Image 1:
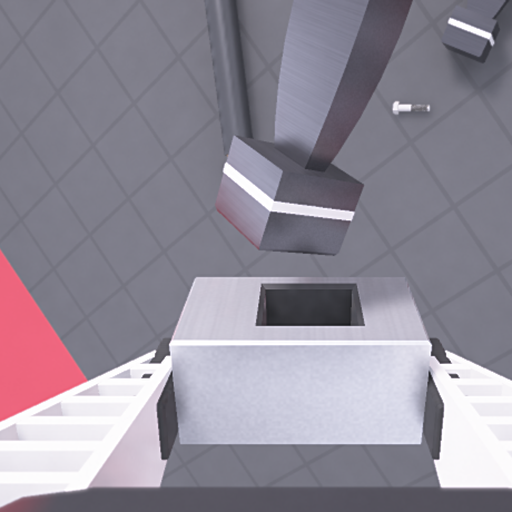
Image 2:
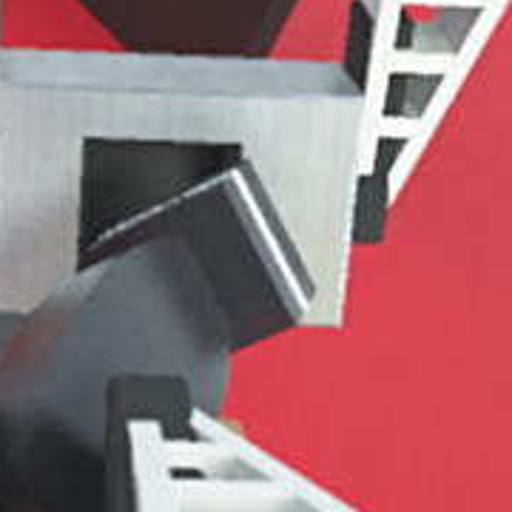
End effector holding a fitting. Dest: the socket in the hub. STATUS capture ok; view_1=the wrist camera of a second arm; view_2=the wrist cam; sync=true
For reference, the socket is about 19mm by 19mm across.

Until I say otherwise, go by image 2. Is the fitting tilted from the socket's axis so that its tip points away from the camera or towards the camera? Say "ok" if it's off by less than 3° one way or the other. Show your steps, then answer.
Tip at (219, 252)
50 mm back along its center line: (102, 398)
If it were straight, that would be at (267, 413)
The difference has a component of 42.8 px towards the camera
At about 9.6 px/mm, that's 42.8 / 9.6 = 4.5 mm
Its tail end leans asin(4.5 / 50) = 5° that way, so its tip points away from the camera
=> away
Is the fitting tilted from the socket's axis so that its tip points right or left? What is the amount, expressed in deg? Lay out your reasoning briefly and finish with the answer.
Tip at (219, 252)
50 mm back along its center line: (102, 398)
If it were straight, that would be at (267, 413)
The difference has a component of 156.2 px left
At about 10.49 px/mm, that's 156.2 / 10.49 = 14.9 mm
Its tail end leans asin(14.9 / 50) = 17° that way, so its tip points right
=> 17° right
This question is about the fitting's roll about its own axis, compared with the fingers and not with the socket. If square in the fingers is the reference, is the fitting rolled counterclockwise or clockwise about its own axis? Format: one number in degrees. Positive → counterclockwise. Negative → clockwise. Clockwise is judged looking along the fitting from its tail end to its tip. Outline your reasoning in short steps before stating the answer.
Across its tip, its midline runs from (186, 190) to (251, 313)
Square in the fingers, that would run from (223, 183) to (215, 318)
So it's rolled about 32° counterclockwise
=> 32
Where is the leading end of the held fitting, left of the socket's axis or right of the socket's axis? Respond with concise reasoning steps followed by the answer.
Tip at (219, 252), socket at (157, 217)
Gap along the axis ≈ 15.1 mm
Pushed straight in, it lands at (208, 217)
Its miss has a component of 49.7 px right
Scale that way ≈ 7.59 px/mm
Offset = 49.7 / 7.59 = 6.5 mm
=> right
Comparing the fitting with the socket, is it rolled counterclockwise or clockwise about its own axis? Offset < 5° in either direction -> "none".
counterclockwise
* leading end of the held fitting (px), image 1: (275, 232)
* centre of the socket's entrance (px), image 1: (309, 303)
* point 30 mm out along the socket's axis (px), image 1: (310, 154)
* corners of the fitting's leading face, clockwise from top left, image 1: (216, 210), (289, 218), (334, 255), (258, 250)
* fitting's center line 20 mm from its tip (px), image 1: (307, 131)
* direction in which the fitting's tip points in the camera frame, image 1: [-0.31, 0.84, 0.44]
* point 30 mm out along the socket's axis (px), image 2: (172, 292)
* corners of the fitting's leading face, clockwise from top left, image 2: (127, 219), (248, 159), (313, 285), (191, 339)
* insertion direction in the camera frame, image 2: [0.00, -0.37, 0.93]
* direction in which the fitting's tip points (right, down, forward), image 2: [0.31, -0.35, 0.88]
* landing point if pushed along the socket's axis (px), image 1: (276, 303)
